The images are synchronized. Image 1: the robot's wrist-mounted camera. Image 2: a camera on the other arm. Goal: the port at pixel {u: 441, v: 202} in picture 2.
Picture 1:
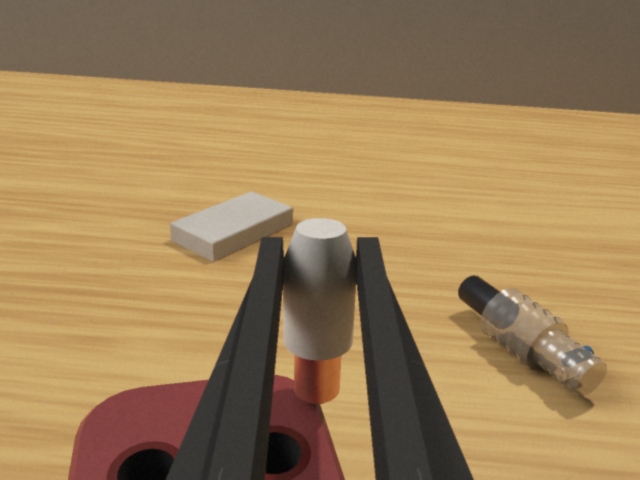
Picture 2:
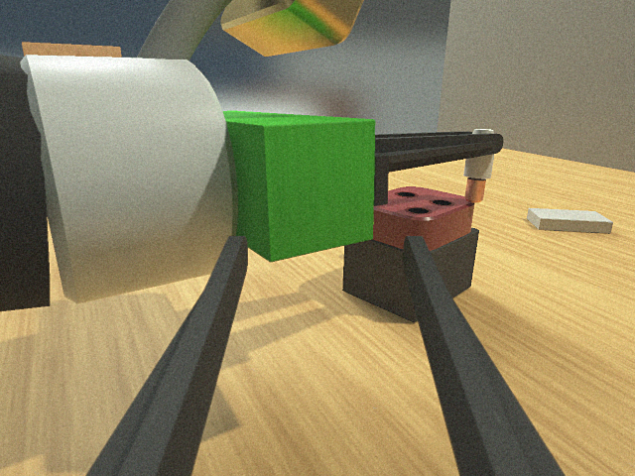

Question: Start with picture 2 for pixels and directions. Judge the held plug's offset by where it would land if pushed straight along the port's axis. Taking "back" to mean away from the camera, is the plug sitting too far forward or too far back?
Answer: too far back
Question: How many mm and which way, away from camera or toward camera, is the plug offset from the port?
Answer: 7.3 mm away from the camera.
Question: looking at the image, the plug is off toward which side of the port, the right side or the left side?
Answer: the right side
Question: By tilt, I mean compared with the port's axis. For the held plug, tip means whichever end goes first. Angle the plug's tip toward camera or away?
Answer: away
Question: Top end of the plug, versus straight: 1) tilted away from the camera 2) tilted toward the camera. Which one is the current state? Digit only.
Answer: 1
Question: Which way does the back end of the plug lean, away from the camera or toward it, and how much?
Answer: Away from the camera, 3 degrees.
